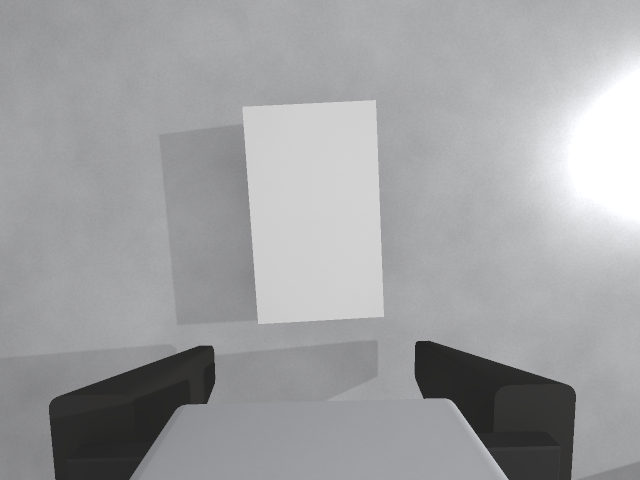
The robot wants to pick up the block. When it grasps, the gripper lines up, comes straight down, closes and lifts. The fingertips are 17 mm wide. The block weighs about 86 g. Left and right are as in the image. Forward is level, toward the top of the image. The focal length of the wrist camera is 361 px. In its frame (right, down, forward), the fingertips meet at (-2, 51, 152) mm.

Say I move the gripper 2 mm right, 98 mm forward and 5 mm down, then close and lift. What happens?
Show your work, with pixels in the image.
Open fingertips: (216, 125) and (423, 123)
Their height above the table: 8 mm
Way in: clear.
The fingers overlap it by 17 mm from their tips.
Width at the pads: 47 mm
Once gripped, the pads press on it head-on.
Weight: about 86 g
Center of mass: (315, 214), 36 mm horizontally from the middle of where it's gripped
The pads can hold that.
Answer: It's held firmly, and lifts cleanly.

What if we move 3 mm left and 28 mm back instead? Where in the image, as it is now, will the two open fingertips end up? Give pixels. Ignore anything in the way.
(208, 426) and (405, 421)

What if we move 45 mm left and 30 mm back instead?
(109, 432) and (307, 427)
